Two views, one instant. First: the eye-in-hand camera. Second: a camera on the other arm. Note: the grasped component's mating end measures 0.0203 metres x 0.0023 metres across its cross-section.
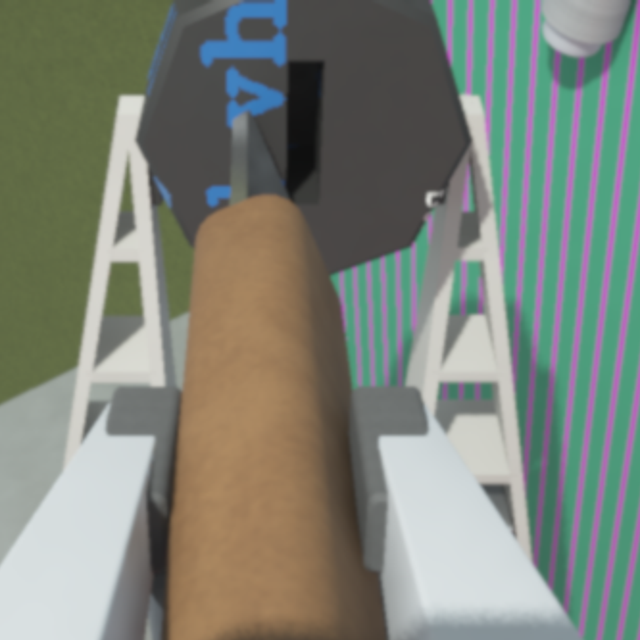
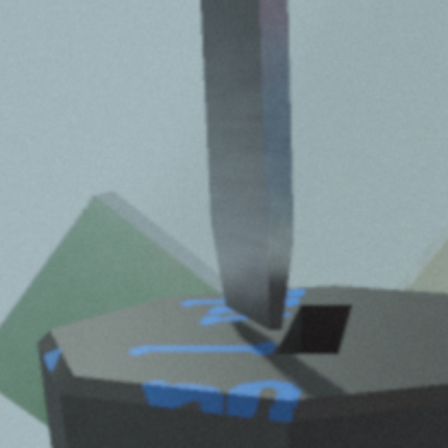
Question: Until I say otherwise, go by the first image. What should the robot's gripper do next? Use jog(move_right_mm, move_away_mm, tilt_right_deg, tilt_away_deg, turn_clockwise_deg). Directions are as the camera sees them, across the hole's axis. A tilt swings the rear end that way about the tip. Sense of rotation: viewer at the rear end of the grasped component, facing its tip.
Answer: jog(6.0, -2.4, -1, 3, 23)
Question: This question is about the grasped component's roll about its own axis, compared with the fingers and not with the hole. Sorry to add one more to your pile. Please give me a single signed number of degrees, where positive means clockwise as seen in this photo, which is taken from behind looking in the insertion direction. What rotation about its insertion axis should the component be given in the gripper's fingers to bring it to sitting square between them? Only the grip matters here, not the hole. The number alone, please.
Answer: 23.1
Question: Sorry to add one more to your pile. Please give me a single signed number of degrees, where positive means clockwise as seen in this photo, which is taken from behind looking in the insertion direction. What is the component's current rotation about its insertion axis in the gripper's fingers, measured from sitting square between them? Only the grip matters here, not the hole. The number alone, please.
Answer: -23.1
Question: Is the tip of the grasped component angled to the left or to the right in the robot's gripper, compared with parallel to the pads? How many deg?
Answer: left, 0.7 deg
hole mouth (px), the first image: (304, 136)
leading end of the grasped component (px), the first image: (266, 156)
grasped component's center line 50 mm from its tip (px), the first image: (271, 321)
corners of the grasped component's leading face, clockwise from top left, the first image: (242, 112), (249, 109), (288, 197), (282, 200)
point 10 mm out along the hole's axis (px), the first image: (306, 164)
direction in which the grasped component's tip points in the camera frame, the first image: [-0.01, -0.63, 0.78]
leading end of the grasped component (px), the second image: (252, 317)
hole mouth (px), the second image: (317, 326)
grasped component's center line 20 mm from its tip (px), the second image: (243, 89)
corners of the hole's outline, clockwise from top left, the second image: (300, 304), (352, 304), (338, 354), (274, 354)
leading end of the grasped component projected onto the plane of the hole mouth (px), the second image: (253, 332)
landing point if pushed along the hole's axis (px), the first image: (266, 152)
